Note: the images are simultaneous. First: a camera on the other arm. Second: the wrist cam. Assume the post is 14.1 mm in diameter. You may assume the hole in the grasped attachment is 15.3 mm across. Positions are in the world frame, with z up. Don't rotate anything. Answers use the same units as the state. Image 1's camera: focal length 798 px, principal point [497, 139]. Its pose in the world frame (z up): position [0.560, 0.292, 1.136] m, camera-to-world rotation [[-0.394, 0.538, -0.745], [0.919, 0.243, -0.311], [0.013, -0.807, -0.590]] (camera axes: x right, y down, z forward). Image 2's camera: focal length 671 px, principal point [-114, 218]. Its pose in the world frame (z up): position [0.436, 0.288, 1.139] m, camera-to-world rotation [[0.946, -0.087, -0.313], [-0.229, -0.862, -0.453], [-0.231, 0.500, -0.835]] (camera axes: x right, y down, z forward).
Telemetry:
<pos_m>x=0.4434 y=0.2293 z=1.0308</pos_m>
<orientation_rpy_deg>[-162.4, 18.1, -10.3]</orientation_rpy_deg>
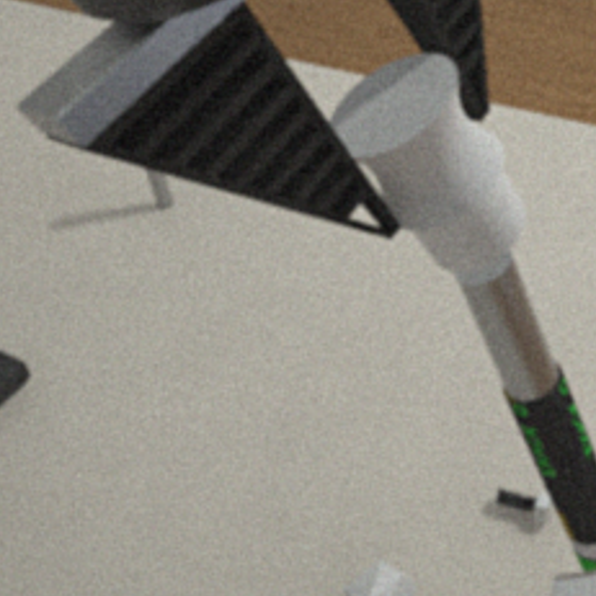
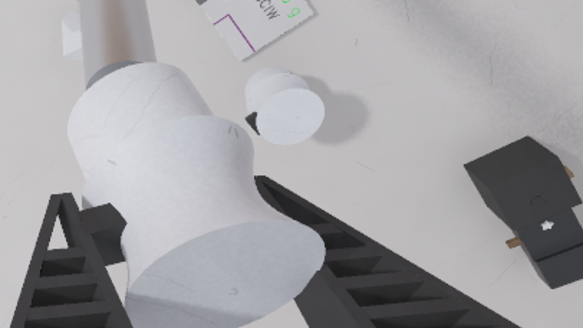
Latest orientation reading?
[-162.4, 18.1, -10.3]
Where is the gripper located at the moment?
x=0.4434 y=0.2293 z=1.0308
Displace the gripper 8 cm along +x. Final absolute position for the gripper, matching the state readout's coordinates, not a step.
x=0.5234 y=0.2293 z=1.0308
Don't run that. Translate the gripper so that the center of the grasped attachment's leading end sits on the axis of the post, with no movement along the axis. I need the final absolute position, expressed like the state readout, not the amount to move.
x=0.4429 y=0.2268 z=1.0299
